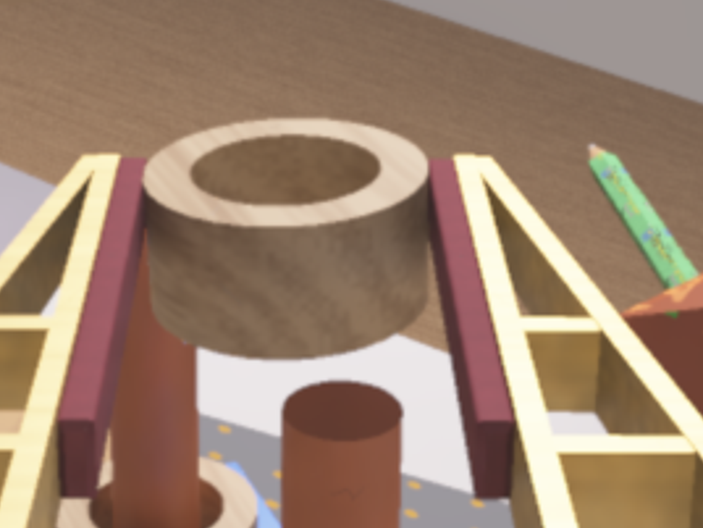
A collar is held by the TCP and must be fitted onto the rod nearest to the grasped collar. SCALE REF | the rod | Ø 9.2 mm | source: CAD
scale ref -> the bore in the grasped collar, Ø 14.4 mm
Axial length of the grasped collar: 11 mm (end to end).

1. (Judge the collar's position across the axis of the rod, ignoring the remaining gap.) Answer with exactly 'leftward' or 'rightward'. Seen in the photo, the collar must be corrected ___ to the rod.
rightward

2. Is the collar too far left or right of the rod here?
left

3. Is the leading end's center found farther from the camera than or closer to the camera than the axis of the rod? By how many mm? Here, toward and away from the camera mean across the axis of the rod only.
Farther, 5.5 mm

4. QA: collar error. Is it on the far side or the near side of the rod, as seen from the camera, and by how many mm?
Far side, 5.5 mm

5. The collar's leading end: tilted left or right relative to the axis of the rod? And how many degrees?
Right, 2.2°
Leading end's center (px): (290, 297)
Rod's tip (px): (342, 409)
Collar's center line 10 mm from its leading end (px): (285, 176)
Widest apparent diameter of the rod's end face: 122 px
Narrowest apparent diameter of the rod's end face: 61 px
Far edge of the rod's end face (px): (341, 379)
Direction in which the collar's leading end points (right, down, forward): [0.03, 0.94, 0.33]
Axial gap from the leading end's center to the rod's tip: 6.6 mm
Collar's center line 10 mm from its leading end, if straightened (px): (290, 176)
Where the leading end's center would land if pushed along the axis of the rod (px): (289, 373)
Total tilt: 2.2°
